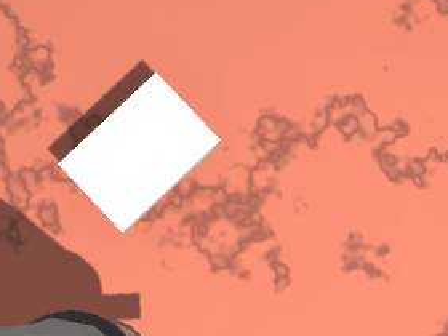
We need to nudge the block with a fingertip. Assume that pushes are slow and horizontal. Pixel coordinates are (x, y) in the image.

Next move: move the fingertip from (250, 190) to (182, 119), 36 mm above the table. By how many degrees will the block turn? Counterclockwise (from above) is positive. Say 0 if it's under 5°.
34
